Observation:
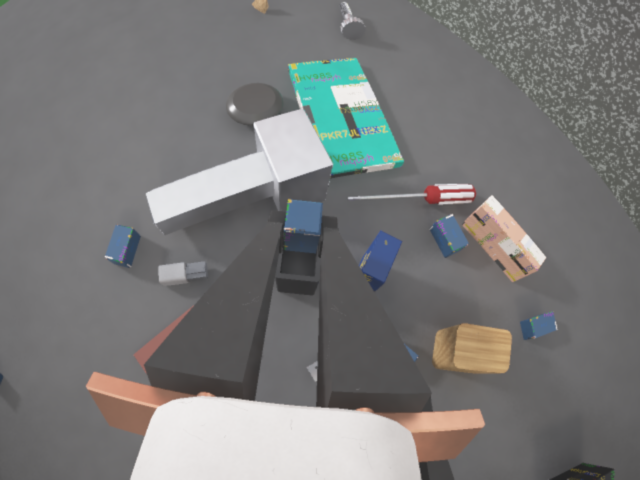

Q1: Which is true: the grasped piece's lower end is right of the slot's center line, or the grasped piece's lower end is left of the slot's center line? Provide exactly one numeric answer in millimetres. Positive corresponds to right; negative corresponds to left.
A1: 0

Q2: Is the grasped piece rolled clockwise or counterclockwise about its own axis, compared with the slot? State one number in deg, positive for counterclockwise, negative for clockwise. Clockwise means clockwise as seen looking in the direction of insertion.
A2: 0

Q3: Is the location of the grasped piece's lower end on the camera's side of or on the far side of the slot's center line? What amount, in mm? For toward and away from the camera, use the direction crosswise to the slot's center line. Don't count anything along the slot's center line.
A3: 3 mm to the far side

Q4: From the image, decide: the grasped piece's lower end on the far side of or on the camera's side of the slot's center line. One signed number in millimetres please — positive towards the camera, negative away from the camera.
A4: -3

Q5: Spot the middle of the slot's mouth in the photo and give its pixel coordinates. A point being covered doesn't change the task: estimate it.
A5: (299, 258)

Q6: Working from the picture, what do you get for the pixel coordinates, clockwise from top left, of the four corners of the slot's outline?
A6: (283, 240), (317, 243), (315, 276), (279, 273)

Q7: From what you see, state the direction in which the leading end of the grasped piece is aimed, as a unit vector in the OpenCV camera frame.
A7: [-0.08, 0.35, 0.93]

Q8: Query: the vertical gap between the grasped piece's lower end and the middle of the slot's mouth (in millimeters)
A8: 29

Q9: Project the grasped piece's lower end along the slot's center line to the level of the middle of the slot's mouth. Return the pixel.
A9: (299, 254)

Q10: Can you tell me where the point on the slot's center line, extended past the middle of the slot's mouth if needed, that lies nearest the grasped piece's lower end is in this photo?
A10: (300, 242)
